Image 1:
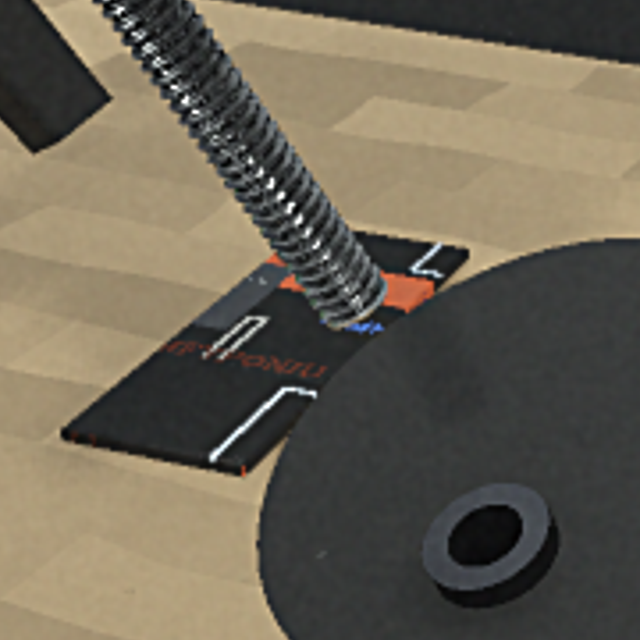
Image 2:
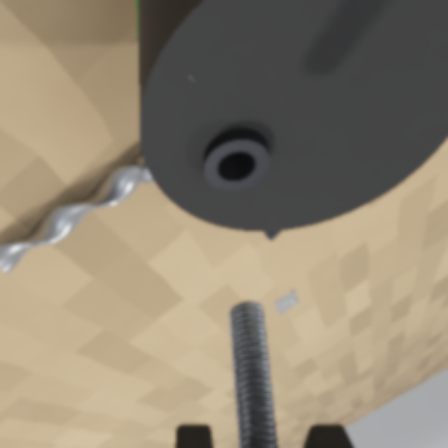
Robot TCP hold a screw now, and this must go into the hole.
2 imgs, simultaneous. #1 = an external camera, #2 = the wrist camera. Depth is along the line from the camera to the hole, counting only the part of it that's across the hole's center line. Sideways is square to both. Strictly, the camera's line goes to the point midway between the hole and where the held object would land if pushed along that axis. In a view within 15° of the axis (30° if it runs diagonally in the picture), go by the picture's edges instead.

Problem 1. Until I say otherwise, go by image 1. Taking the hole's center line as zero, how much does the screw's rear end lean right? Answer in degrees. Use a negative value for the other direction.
-5

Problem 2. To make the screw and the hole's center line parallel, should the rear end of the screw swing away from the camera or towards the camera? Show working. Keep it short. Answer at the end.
If it were straight, the screw would be seen about 53° from end-on
It's seen about 63° from end-on
Its rear end leans 63 - 53 = 10° away from the camera, so its tip points towards the camera
Answer: towards

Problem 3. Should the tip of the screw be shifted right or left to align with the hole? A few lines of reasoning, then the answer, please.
Tip at (357, 304), hole at (485, 535)
Gap along the axis ≈ 38.7 mm
Pushed straight in, it lands at (493, 537)
Its miss has a component of 6.7 px right
Scale that way ≈ 8.67 px/mm
Offset = 6.7 / 8.67 = 0.8 mm
Answer: left
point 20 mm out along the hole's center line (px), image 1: (418, 421)
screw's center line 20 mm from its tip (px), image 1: (253, 157)
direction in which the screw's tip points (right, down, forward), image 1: [0.49, 0.69, 0.53]
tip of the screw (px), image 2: (246, 311)
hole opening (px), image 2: (236, 167)
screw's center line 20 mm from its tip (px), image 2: (252, 385)
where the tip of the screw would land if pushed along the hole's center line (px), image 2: (237, 170)

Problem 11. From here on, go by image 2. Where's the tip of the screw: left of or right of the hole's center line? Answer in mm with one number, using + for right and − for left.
0.2
